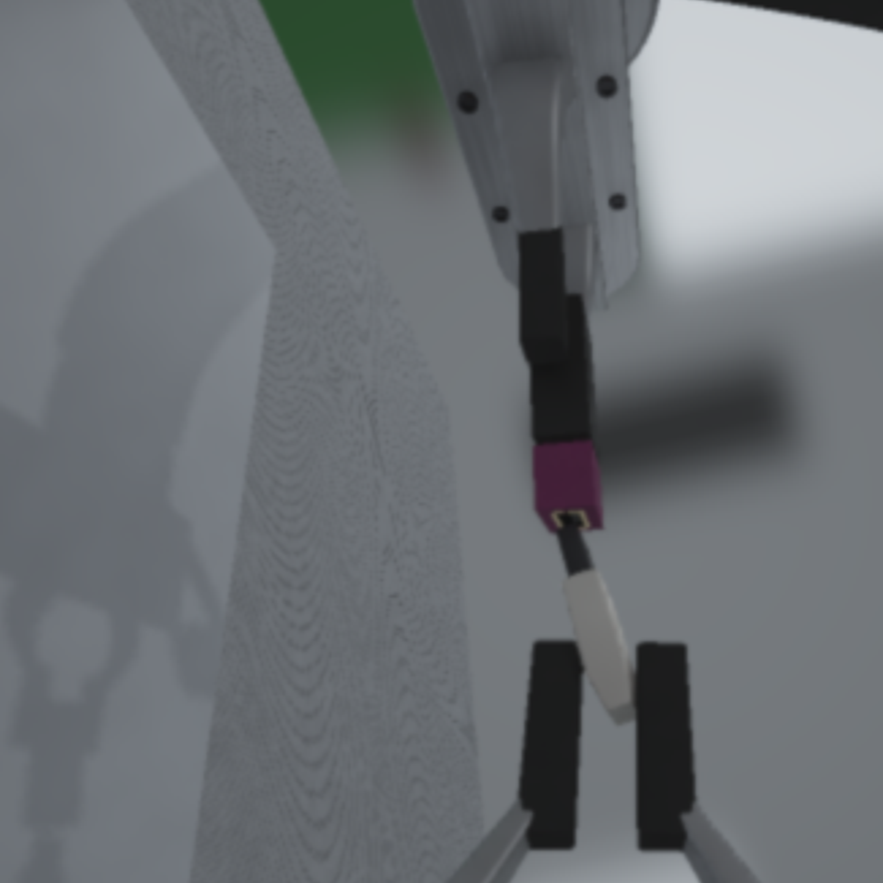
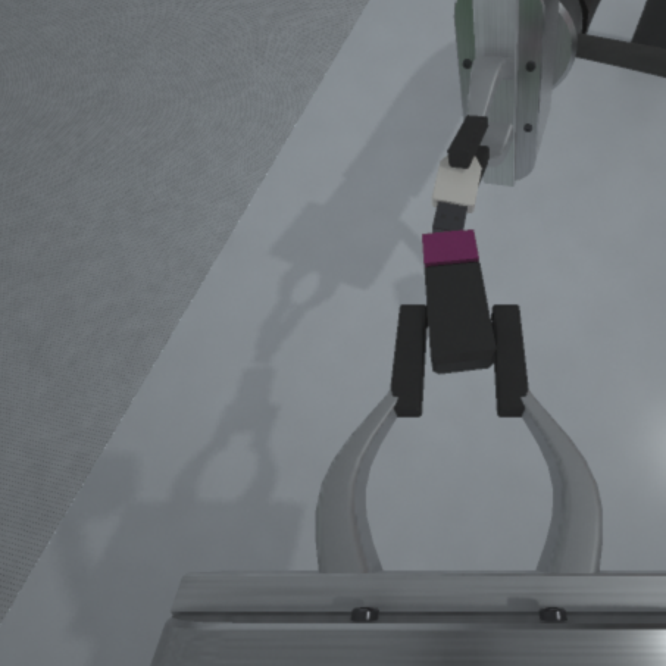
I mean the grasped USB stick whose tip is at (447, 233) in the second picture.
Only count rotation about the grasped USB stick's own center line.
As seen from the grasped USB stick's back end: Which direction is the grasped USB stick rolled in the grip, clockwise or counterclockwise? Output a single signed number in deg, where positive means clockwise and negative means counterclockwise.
-11

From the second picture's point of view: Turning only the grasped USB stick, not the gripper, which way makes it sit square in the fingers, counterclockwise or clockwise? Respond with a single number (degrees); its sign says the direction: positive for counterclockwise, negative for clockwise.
+11

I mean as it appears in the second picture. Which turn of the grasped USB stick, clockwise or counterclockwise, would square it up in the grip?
counterclockwise

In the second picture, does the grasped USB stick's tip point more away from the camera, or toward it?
toward
